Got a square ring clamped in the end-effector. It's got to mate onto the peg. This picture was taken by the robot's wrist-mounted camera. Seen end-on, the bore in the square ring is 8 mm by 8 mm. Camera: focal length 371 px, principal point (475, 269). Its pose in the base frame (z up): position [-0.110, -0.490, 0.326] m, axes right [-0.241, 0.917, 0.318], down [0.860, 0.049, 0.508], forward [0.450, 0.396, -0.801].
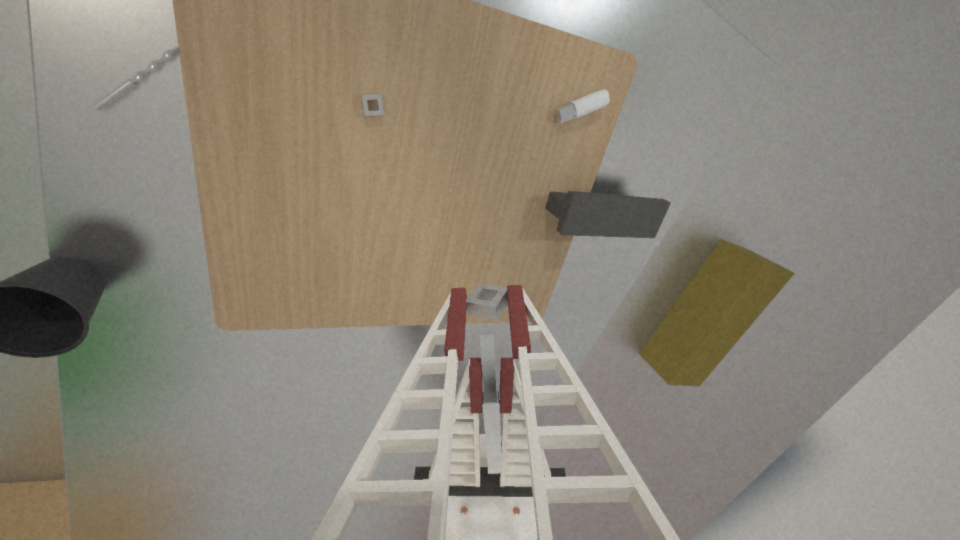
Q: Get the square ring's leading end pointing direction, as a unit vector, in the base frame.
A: [0.93, 0.37, 0.06]

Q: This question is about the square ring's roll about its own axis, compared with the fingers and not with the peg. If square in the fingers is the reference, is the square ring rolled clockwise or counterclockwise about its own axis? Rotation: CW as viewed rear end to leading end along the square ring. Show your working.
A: Across its leading end, its midline runs from (474, 305) to (504, 311)
Square in the fingers, that would run from (472, 310) to (505, 306)
So it's rolled about 25° clockwise
Final answer: clockwise

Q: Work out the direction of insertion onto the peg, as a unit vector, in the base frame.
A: [0.95, 0.32, -0.01]

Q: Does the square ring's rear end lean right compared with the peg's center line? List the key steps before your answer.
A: Leading end at (488, 308)
10 mm back along its center line: (486, 290)
If it were straight, that would be at (487, 290)
The difference has a component of 1.7 px left
At about 2.3 px/mm, that's 1.7 / 2.3 = 0.7 mm
Its rear end leans asin(0.7 / 10) = 4° that way, so its leading end points right
Final answer: no

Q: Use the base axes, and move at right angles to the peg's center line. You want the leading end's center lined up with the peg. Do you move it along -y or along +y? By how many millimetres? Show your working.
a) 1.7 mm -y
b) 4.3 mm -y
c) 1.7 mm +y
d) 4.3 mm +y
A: Move right ≈ -1.8 mm, along [-0.30, 0.90, 0.31]
Move to the far side ≈ -0.2 mm, along [-0.11, 0.29, -0.95]
y: -1.8 × 0.9 + -0.2 × 0.29 = -1.7 mm
Final answer: a

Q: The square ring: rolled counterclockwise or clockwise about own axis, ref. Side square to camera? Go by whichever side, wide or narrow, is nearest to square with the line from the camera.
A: clockwise

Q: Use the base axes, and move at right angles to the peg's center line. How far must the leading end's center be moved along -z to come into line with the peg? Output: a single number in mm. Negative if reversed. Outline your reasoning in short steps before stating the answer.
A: Move right ≈ -1.8 mm, along [-0.30, 0.90, 0.31]
Move to the far side ≈ -0.2 mm, along [-0.11, 0.29, -0.95]
z: -1.8 × 0.31 + -0.2 × -0.95 = -0.4 mm
Final answer: 0.4

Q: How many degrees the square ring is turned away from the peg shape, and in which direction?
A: 25° clockwise

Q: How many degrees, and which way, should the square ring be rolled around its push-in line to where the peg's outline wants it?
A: 25° counterclockwise.

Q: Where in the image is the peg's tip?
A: (486, 339)

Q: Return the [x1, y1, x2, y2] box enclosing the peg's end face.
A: [480, 334, 493, 344]

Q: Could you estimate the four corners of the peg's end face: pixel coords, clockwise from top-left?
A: (480, 335), (493, 334), (493, 344), (480, 344)

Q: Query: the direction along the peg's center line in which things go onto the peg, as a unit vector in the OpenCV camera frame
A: [0.06, 0.83, 0.56]

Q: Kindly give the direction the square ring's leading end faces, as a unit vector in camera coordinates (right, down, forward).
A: [0.14, 0.85, 0.51]

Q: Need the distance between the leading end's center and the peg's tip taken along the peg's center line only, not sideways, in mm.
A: 19.2 mm

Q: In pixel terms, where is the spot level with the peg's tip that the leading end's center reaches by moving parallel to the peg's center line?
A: (490, 339)

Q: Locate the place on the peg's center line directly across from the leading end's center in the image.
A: (484, 308)
